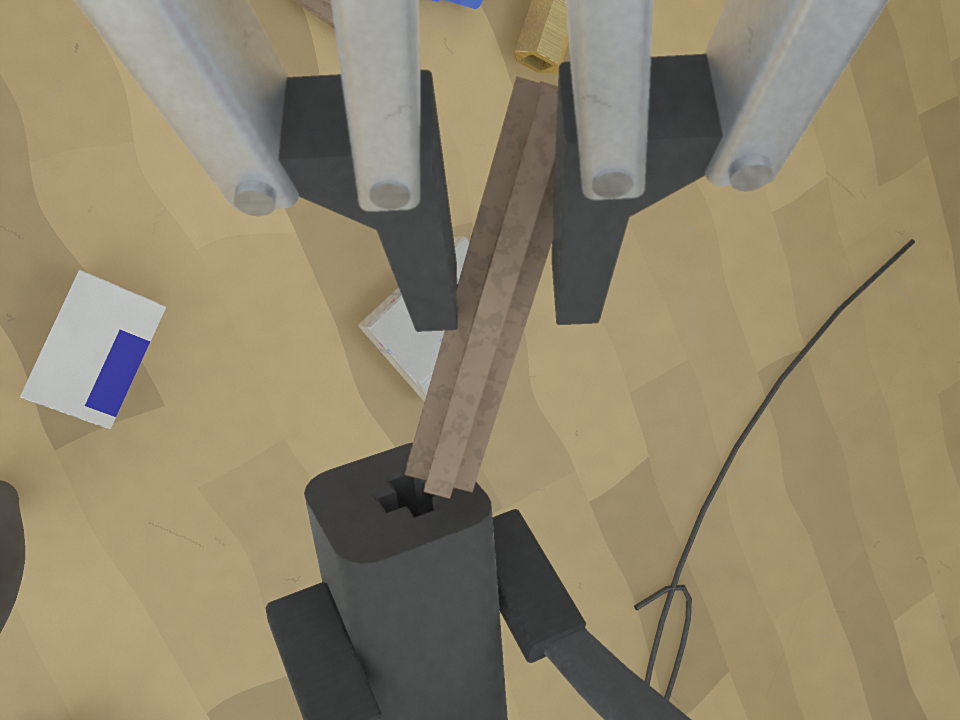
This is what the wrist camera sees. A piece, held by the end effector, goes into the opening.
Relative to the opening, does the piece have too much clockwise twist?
Yes.
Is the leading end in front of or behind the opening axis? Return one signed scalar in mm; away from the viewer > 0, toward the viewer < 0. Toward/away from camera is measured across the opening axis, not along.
-4.7
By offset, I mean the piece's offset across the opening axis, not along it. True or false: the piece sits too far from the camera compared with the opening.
False
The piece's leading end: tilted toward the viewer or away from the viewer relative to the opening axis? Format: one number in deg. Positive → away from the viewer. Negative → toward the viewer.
-4
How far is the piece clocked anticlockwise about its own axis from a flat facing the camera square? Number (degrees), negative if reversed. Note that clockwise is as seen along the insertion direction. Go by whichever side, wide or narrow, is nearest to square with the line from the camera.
+4
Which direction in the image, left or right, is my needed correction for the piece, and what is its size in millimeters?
Left, 4.6 mm
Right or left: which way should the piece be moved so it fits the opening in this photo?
left
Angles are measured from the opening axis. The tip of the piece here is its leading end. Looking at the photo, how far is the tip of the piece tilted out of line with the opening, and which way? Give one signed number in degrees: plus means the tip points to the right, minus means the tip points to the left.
-20°
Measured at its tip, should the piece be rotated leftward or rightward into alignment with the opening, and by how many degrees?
Rightward, 20°
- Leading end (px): x=439, y=476
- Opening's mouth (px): x=413, y=491
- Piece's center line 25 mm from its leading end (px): x=480, y=339
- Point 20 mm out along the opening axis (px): x=400, y=391
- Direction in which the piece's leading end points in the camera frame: [-0.27, 0.89, 0.38]
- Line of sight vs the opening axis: 53 degrees
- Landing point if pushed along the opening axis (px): x=442, y=505
